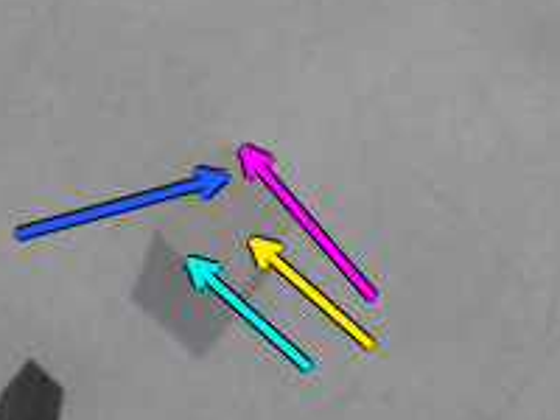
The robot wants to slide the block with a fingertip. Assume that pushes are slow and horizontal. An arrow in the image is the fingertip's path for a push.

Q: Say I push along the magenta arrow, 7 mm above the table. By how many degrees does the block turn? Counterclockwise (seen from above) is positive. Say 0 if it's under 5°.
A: 56
